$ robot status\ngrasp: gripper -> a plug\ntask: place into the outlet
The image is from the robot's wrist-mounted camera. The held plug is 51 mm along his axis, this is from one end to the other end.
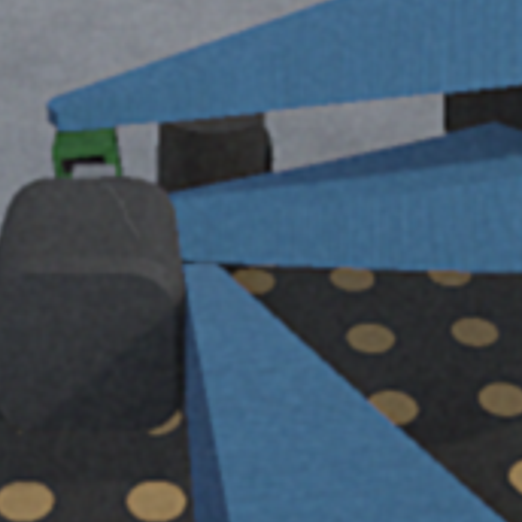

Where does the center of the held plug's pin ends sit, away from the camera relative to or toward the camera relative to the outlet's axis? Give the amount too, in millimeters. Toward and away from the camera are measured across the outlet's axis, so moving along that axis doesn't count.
Toward, 4.1 mm
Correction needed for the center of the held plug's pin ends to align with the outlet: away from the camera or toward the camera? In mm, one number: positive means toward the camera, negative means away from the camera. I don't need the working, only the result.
-4.1
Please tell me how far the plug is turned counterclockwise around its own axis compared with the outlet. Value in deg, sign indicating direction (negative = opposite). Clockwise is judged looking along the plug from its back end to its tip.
-7
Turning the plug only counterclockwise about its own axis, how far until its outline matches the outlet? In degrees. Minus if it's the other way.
7
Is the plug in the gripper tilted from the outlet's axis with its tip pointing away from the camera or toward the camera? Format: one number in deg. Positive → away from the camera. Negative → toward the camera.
0
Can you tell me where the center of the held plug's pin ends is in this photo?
(95, 208)
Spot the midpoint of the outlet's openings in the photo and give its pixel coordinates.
(88, 199)
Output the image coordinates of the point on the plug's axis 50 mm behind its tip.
(83, 351)
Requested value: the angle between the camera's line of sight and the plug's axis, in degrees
19°
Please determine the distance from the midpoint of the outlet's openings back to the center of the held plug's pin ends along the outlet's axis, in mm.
15.7 mm
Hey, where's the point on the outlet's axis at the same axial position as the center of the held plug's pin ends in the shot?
(85, 231)
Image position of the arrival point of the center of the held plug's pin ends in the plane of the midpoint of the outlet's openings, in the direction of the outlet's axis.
(98, 177)
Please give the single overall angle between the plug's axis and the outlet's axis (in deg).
0°
